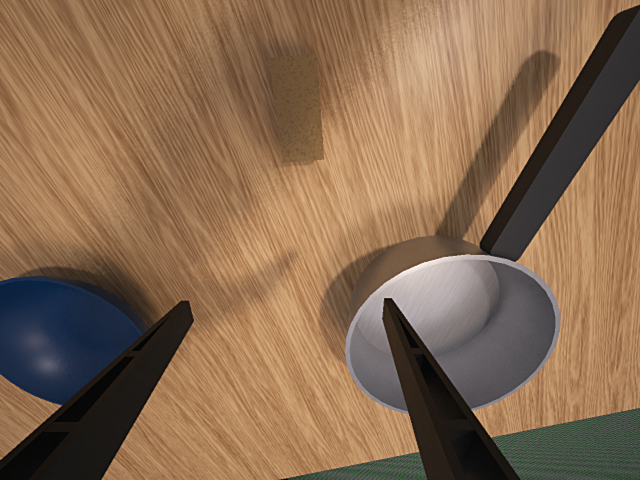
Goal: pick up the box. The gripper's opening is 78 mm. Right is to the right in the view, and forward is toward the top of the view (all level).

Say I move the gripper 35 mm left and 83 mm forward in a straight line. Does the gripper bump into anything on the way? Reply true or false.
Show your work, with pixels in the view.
Path of the gripper's tip: (286, 309) to (151, 74)
Height above the table: 129 mm to 129 mm
Nothing is in the way.
Answer: false
